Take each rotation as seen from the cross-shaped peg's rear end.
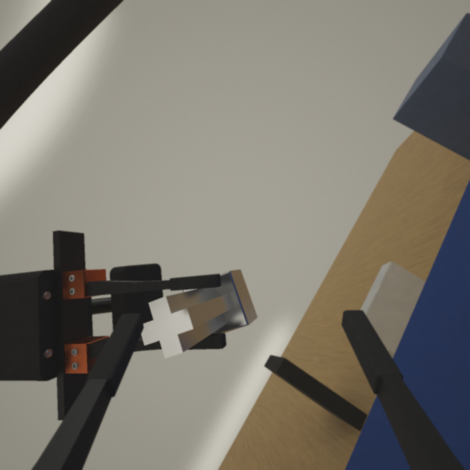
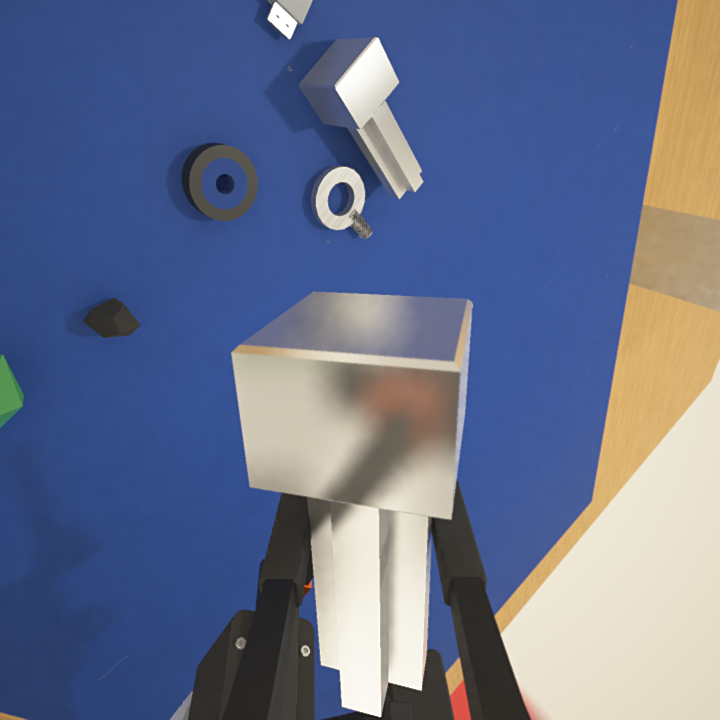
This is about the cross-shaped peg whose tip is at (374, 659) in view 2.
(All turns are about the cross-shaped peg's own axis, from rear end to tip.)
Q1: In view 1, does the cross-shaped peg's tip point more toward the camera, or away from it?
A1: toward
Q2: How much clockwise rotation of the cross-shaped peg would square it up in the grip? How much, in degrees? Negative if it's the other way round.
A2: -15
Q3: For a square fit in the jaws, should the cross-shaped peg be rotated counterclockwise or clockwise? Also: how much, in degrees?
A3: counterclockwise, 15 degrees
